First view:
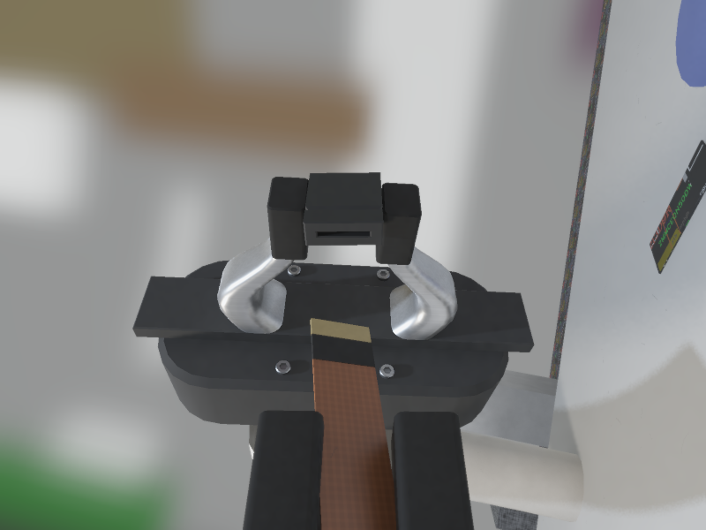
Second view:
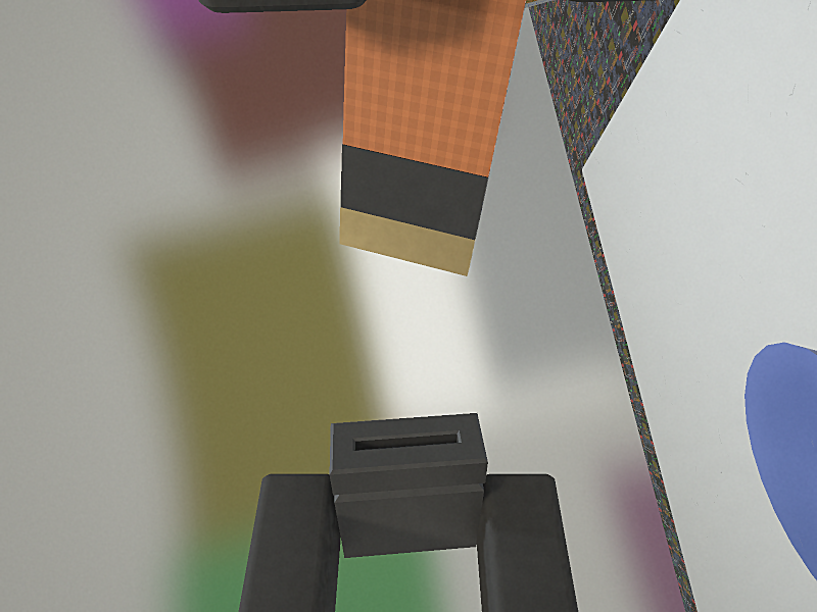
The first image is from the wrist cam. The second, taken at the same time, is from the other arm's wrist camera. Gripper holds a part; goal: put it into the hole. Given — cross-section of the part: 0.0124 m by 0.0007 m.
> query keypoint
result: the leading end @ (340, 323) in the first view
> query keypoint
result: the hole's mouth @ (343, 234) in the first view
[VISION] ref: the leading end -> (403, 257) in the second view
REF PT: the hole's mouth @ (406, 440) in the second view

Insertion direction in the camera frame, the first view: [0.01, -0.67, 0.74]

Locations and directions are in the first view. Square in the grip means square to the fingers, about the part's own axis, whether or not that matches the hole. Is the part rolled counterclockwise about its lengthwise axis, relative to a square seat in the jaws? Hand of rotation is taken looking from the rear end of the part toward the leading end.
No
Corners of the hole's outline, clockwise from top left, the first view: (316, 232), (370, 232), (370, 236), (317, 236)

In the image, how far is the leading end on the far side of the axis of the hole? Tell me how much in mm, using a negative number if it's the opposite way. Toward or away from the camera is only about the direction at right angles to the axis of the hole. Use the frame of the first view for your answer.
0.2

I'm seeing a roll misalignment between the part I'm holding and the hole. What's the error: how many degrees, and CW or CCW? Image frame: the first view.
21° CW

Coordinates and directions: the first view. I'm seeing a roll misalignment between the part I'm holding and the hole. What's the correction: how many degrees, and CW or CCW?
21° CCW
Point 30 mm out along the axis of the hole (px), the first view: (339, 327)
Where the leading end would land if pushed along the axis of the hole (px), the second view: (406, 441)

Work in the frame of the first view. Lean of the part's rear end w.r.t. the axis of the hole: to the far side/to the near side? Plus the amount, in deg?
0°

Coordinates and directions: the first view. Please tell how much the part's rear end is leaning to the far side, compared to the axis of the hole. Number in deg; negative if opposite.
0
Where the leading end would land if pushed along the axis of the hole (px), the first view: (343, 235)
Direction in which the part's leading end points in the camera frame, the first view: [-0.10, -0.67, 0.74]
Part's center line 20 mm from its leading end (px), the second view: (430, 28)
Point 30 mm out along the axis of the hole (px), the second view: (402, 245)

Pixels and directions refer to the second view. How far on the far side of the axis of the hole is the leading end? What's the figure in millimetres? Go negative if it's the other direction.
-0.2
